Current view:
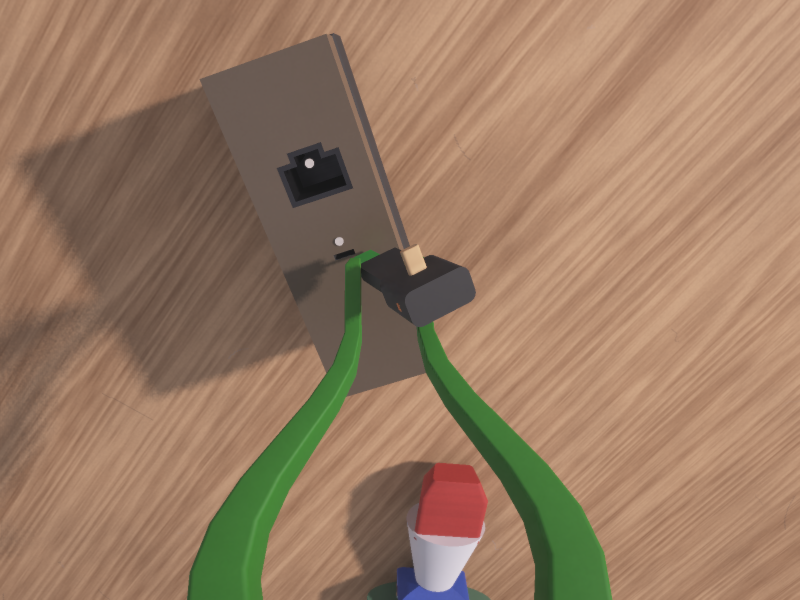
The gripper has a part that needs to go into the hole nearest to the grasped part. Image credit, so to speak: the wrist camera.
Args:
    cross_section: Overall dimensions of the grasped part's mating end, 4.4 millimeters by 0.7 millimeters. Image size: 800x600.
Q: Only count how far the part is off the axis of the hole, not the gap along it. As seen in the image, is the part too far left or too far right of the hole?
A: Too far right
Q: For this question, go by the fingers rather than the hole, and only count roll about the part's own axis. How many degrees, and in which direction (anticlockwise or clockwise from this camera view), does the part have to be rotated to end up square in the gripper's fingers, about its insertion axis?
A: 20°, clockwise
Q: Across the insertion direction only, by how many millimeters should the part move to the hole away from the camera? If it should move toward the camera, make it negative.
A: +1.2 mm
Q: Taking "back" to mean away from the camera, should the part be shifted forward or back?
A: back
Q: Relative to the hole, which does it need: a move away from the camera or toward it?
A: away
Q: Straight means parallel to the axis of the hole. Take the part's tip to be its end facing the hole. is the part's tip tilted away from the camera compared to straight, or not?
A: yes
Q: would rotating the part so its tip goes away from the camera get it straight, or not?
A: no
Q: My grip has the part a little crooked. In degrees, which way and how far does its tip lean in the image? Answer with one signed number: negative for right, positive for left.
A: 18°
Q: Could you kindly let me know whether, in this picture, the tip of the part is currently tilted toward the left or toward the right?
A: The tip is tilted toward the left.
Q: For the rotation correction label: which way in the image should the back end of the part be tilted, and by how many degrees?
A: Left, 18°
